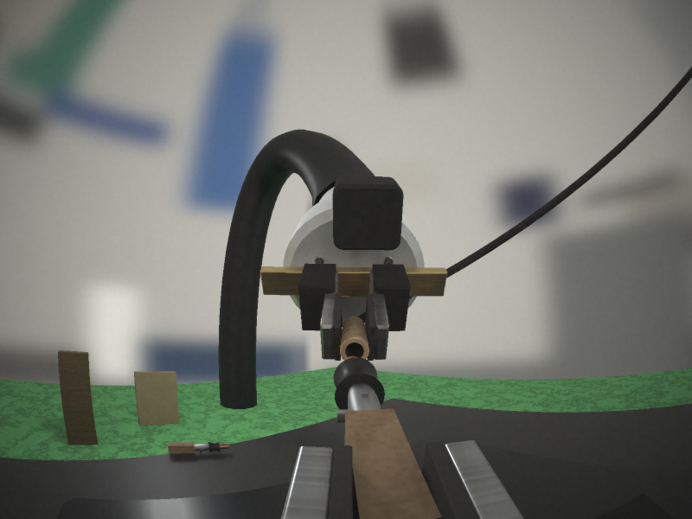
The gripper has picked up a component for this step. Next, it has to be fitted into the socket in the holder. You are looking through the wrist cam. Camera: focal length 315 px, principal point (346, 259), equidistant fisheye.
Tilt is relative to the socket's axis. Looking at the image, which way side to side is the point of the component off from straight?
Left
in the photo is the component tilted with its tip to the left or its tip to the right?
left
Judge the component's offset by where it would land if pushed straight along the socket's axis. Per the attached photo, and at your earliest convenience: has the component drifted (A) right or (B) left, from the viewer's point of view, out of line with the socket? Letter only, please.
B
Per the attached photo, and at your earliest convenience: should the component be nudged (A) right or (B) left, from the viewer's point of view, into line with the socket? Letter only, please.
A
